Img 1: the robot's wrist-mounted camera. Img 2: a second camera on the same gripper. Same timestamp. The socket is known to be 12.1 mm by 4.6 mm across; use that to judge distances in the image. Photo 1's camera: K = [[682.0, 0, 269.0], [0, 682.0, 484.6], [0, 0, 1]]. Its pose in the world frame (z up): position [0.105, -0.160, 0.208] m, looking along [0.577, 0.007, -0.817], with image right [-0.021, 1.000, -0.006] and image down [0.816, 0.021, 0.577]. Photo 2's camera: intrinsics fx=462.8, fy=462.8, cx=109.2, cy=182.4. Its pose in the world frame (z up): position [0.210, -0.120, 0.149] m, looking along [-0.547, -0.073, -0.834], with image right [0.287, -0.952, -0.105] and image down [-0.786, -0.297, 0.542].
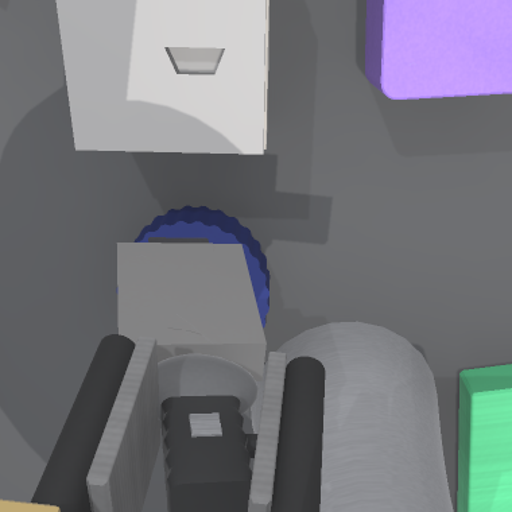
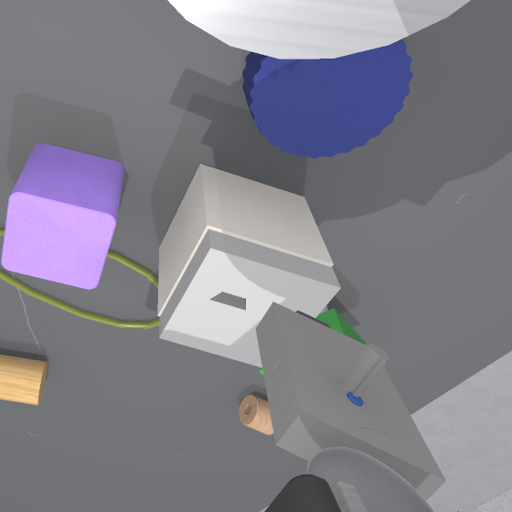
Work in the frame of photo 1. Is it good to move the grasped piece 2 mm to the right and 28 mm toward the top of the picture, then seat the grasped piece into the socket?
No. Tilt the grasped piece's back end 9° to the left and 13° toward the top of the picture, pivoting on its tip. Turn it 4° anticlockwise, as seen from its back end. Then make that move, and guide it straight in.
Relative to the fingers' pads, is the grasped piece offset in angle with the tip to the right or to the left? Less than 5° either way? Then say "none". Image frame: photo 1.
left
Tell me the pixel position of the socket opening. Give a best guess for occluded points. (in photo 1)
[195, 61]
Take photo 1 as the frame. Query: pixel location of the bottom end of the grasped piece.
[178, 246]
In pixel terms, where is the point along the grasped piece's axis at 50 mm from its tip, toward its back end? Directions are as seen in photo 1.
[202, 430]
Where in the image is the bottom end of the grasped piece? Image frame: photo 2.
[308, 323]
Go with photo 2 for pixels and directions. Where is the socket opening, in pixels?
[231, 300]
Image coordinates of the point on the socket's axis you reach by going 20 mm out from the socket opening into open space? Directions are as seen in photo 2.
[239, 356]
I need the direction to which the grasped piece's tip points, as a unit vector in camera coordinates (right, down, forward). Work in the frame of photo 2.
[0.19, -0.29, 0.94]
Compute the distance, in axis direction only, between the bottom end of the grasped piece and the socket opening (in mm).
30 mm
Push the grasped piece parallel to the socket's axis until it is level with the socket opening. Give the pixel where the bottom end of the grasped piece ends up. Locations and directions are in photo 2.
[280, 235]
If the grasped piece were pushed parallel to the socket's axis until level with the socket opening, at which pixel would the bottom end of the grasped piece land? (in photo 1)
[193, 207]
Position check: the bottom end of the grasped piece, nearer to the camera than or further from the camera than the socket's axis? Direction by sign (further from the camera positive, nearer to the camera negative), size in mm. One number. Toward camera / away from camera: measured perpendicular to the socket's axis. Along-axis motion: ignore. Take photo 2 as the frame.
-22
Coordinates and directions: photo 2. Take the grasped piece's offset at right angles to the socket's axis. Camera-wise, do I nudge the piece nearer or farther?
farther
